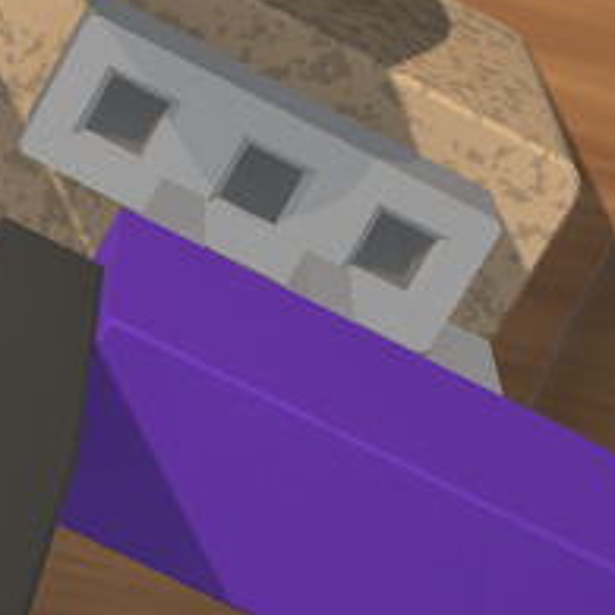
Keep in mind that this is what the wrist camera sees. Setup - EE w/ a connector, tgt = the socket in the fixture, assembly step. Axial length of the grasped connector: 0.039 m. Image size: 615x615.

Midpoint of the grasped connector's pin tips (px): [315, 279]
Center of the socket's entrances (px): [261, 187]
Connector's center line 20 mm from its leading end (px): [326, 400]
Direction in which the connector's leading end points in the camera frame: [0.00, -0.26, 0.96]
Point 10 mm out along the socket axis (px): [262, 235]
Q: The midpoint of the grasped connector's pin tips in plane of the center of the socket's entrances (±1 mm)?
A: No
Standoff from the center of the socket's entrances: 11.8 mm
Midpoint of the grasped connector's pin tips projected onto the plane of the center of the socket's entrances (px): [311, 220]
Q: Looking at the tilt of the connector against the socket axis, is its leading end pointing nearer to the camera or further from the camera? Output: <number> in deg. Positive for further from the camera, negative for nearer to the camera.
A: -0.1
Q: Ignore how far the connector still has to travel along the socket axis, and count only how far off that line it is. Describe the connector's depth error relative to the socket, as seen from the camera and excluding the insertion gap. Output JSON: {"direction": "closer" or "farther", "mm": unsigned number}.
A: {"direction": "farther", "mm": 3.0}
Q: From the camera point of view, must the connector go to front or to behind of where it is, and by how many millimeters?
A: To front, 3.0 mm
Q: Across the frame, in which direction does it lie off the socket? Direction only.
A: right
